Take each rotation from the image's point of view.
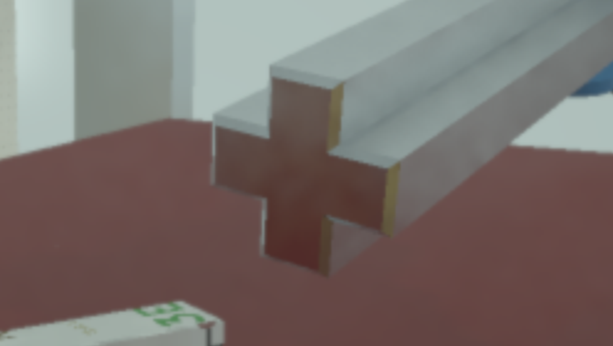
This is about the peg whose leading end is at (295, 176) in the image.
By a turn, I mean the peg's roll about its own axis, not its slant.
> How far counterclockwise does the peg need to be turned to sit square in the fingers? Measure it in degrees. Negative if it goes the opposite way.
0.0
